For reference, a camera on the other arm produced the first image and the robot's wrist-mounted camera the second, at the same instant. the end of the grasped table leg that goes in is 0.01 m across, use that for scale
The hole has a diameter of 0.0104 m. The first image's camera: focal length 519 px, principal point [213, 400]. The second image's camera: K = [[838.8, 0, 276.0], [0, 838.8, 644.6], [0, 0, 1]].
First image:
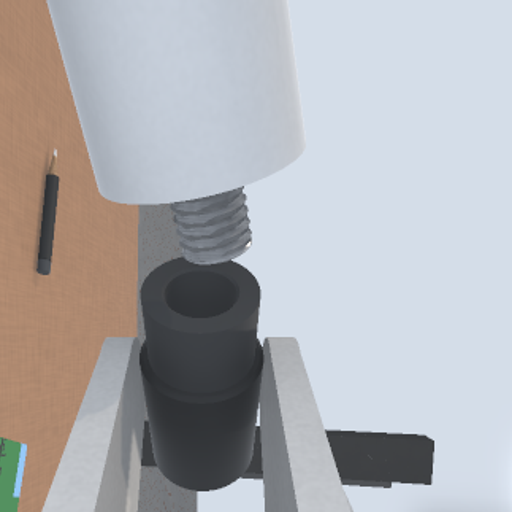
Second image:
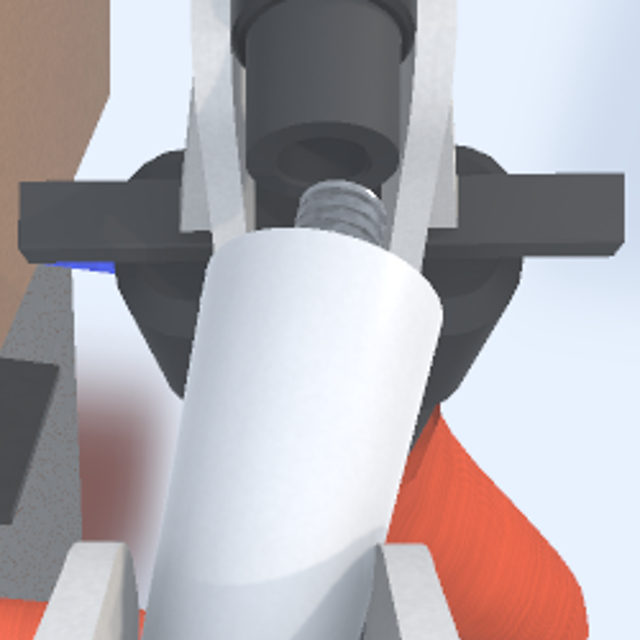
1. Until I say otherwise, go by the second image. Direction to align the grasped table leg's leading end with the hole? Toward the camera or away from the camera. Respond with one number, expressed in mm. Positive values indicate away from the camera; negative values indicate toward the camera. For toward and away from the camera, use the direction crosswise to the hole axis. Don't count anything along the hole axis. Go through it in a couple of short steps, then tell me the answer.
The second image: tip at [343, 209], hole at [322, 164]
The first image: tip at [217, 248], hole at [200, 291]
Let g be the gap along the axis, d the offset away from the second image's camera, and s the offset to the right in the second image
s ≈ 2.4 mm
In the second image it looks 4.3 mm out along the axis: 0.9 g + 0.44 d - 0.01 s = 4.3
In the first image it looks 5.7 mm out along the axis: 0.77 g - 0.64 d = 5.7
Solving: g = 5.8 mm, d = -2.0 mm
So: 2.0
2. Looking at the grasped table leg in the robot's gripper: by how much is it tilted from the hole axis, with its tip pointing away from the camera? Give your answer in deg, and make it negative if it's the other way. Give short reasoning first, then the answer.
If it were straight, the grasped table leg would be seen about 66° from end-on
It's seen about 55° from end-on
Its tail end leans 66 - 55 = 11° toward the camera, so its tip points away from the camera
So: 11
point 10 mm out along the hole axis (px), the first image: [199, 229]
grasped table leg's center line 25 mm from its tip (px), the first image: [173, 27]
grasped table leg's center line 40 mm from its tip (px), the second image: [267, 559]
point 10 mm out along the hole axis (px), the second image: [321, 256]
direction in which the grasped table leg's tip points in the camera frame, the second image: [0.21, -0.97, 0.12]
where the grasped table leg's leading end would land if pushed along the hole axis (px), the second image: [344, 154]
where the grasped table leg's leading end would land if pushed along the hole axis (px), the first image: [217, 282]
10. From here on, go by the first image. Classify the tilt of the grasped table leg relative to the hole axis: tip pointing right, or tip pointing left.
right
